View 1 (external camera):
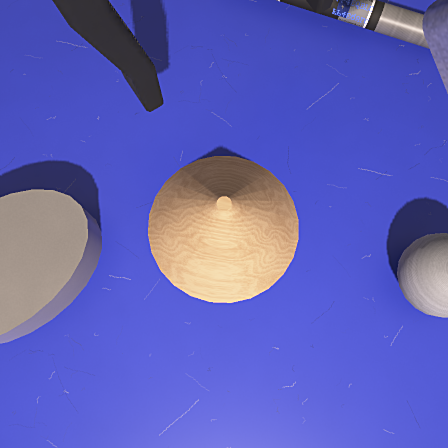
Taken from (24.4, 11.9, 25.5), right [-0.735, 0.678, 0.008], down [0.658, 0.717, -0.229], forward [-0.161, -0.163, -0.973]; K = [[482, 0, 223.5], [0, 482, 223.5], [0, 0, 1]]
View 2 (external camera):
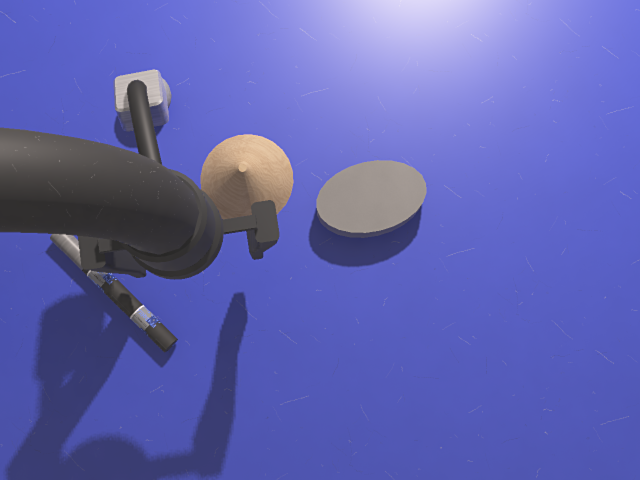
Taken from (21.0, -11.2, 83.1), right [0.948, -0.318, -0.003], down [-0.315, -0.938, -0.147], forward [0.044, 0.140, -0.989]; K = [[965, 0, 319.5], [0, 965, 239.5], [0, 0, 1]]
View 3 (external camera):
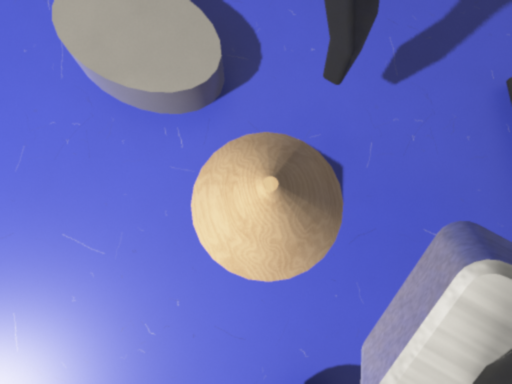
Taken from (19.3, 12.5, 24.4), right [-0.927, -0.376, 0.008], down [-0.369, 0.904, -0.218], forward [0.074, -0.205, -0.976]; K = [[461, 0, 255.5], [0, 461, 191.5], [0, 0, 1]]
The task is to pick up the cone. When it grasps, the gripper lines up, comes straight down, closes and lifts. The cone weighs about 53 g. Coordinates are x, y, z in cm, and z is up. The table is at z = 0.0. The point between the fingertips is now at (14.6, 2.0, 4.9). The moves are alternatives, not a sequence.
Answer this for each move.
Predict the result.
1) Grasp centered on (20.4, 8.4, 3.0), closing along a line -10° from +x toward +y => It slips out of the fingers as they lift.
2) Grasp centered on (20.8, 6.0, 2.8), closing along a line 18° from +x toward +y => It slips out of the fingers as they lift.
